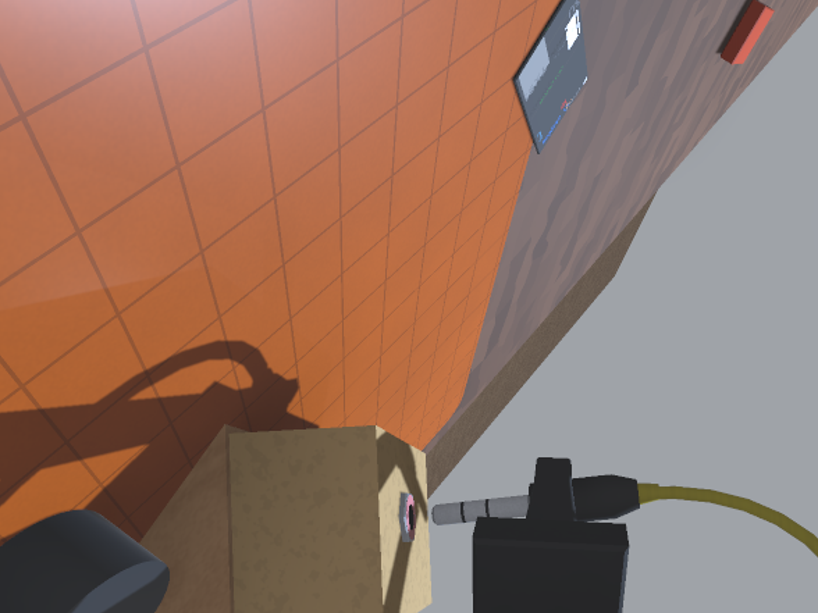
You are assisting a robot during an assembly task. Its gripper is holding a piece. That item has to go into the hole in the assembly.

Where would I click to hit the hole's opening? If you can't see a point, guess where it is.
(411, 517)
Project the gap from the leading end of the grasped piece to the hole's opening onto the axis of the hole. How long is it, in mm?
0.4 mm
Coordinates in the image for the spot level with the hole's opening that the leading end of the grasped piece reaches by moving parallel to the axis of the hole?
(432, 515)
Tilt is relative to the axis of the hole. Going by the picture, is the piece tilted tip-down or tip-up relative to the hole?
tip-down
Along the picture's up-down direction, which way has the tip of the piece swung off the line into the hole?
Downward
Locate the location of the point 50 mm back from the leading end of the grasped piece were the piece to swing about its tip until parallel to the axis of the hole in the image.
(600, 507)
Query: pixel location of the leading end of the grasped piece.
(433, 515)
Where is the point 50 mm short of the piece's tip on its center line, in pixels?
(600, 497)
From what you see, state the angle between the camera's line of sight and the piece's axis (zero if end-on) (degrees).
75°
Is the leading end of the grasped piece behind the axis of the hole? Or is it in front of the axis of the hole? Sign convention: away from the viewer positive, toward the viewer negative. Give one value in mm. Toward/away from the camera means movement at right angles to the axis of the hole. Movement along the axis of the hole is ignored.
32.3
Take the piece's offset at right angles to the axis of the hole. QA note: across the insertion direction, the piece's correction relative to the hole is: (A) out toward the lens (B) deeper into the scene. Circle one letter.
A
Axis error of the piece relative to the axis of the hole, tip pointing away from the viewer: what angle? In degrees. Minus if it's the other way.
5
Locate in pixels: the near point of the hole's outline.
(408, 517)
